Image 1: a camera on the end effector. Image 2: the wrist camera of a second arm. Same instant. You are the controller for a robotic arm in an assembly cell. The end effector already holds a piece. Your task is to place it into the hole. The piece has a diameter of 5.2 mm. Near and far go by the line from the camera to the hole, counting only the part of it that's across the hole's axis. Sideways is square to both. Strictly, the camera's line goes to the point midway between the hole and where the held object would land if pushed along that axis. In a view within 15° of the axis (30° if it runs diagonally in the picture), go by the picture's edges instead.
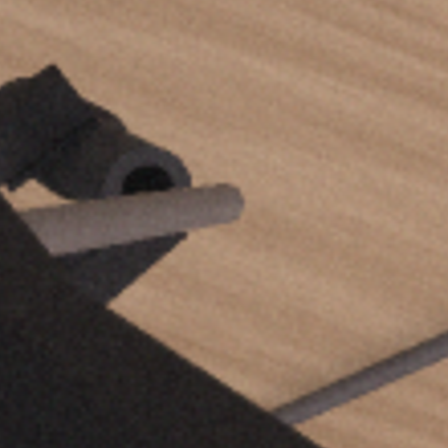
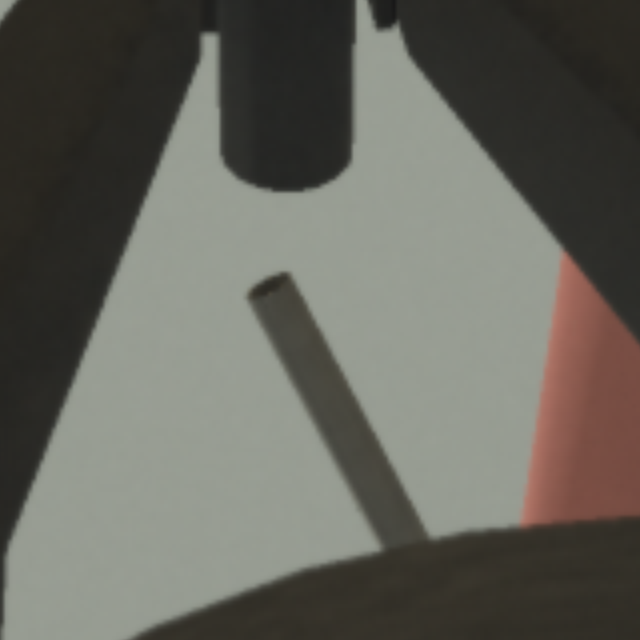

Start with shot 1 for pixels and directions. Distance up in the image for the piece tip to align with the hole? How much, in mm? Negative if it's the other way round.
-3.4
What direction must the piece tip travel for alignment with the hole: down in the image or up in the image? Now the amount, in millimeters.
3.4 mm down
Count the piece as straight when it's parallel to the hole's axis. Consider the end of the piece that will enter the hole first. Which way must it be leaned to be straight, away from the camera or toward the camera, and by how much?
Toward the camera, 33°
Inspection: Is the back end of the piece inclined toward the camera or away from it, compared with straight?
The back end is inclined 33° toward the camera.
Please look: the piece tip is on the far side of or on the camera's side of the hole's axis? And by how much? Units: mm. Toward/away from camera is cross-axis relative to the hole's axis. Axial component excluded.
2.9 mm to the far side
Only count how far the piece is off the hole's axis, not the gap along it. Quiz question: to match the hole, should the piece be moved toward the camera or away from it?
Toward it
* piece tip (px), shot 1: [224, 203]
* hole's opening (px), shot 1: [147, 191]
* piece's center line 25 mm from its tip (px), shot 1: [160, 213]
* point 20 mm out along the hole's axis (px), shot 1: [189, 214]
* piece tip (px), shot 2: [268, 286]
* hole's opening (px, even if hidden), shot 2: [286, 149]
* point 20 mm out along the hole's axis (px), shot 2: [286, 309]
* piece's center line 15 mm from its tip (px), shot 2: [335, 413]
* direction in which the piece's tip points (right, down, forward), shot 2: [-0.46, -0.88, -0.10]
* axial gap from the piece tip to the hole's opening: 20.8 mm
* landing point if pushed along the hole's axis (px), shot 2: [266, 121]
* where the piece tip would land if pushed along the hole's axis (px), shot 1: [178, 179]
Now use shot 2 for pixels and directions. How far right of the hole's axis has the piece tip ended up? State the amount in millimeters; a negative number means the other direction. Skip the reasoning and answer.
-1.8
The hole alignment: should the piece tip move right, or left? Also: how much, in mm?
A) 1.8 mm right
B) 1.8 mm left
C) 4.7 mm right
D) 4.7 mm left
A
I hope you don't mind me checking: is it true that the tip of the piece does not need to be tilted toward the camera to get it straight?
No
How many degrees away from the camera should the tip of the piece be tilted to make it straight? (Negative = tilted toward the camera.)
-22°
